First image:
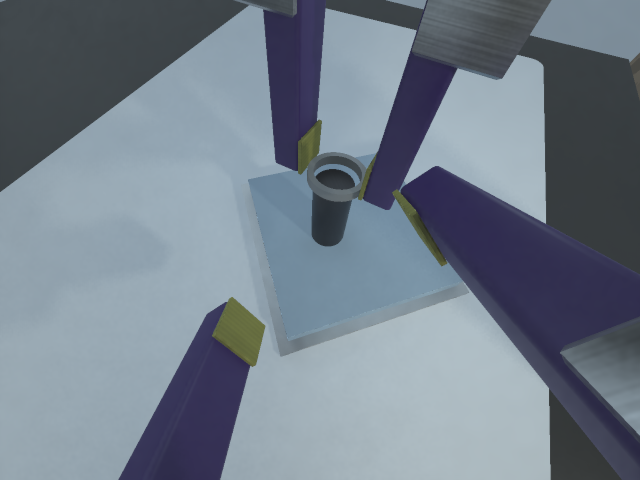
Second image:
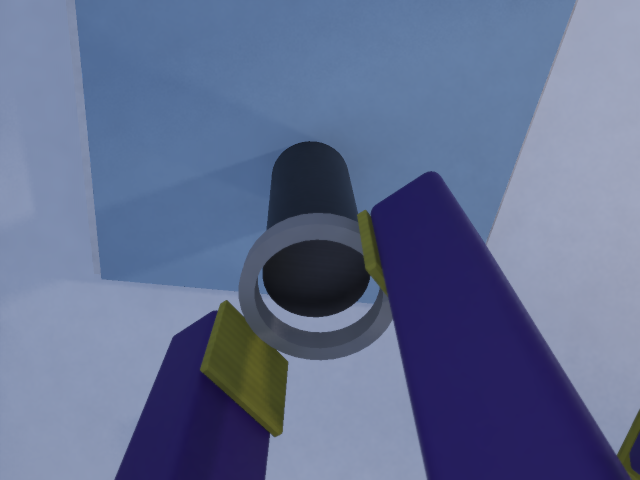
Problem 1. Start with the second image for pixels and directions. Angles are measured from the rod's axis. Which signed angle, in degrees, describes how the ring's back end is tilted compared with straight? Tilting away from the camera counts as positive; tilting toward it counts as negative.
-5°

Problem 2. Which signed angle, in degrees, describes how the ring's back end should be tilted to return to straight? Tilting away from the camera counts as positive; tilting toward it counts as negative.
+5°

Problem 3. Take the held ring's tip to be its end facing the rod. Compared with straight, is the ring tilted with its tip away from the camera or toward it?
It's tilted with its tip away from the camera.

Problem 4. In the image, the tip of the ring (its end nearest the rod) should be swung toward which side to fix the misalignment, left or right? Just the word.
left

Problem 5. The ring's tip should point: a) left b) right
a

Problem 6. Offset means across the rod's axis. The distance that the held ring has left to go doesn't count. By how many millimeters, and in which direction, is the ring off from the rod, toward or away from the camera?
0.8 mm toward the camera

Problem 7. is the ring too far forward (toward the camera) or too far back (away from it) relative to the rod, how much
too far forward, 0.8 mm
